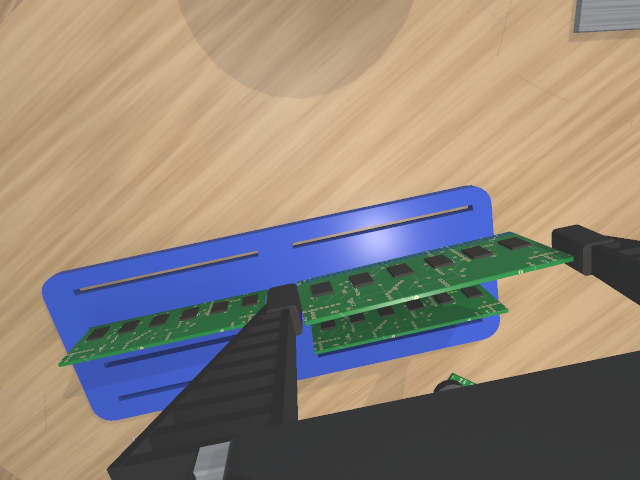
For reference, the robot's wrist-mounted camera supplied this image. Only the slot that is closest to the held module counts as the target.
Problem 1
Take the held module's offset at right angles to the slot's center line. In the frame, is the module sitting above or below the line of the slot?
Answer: Below
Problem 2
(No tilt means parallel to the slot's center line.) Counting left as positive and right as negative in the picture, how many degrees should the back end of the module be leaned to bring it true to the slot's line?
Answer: 2°
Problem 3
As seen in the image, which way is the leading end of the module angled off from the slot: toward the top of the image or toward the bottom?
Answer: bottom
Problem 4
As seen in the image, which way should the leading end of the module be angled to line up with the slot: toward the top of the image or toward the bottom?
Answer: top
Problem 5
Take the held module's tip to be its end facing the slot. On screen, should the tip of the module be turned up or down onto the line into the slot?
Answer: up
